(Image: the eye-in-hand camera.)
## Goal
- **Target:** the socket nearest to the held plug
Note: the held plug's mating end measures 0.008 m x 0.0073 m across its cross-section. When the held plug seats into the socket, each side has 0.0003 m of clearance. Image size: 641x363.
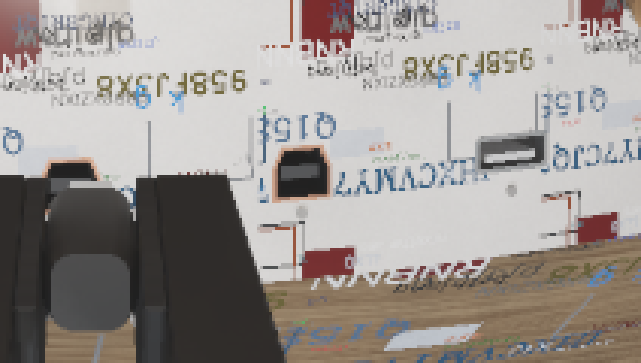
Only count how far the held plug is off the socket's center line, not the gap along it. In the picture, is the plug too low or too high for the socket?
It's too high in the picture.
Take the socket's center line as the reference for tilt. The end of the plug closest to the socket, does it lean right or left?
It leans right.
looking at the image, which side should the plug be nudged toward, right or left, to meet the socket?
left
